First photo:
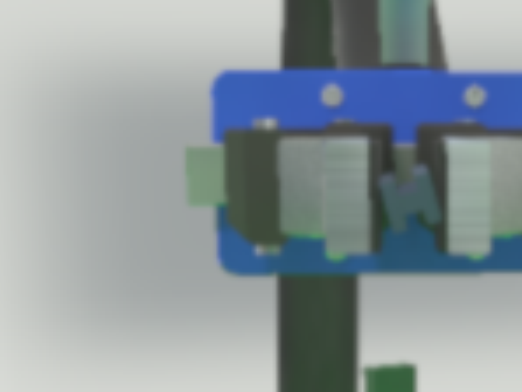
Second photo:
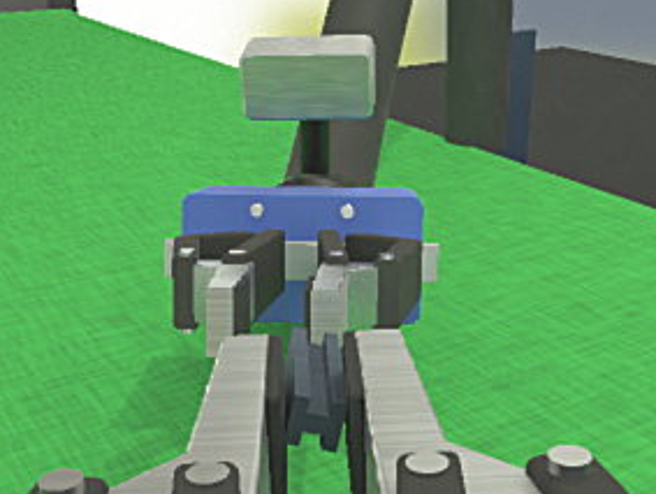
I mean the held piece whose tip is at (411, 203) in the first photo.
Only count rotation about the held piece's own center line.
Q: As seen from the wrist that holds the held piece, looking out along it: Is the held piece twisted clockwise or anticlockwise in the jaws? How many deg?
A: clockwise, 14 degrees
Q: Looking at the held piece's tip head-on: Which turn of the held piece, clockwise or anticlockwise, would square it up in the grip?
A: clockwise
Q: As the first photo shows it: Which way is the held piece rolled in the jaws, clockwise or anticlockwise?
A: anticlockwise
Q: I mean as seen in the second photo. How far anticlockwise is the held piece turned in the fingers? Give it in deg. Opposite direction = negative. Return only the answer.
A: -14
